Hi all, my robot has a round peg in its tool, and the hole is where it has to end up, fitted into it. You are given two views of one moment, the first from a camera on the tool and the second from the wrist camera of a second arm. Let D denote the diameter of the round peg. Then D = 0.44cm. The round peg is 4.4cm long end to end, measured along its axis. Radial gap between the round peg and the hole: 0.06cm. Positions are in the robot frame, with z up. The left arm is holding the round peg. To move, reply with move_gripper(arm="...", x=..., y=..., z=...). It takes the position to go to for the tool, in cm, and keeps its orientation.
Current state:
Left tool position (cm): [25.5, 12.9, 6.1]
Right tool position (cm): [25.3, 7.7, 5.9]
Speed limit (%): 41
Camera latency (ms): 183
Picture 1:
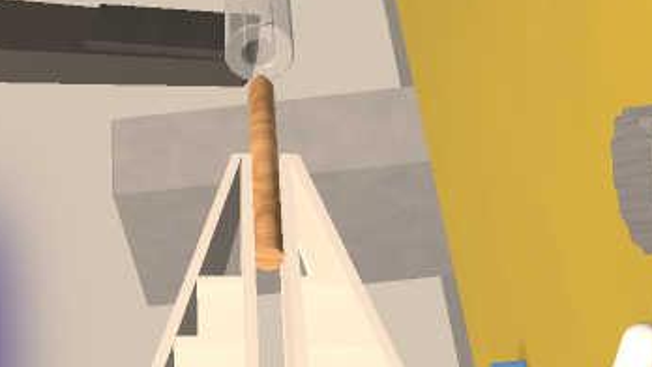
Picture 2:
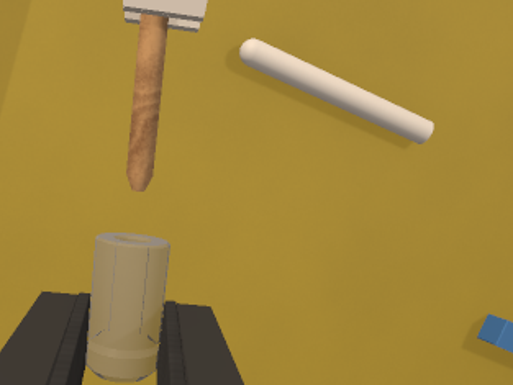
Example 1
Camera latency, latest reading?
183 ms

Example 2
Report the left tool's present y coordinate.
12.9
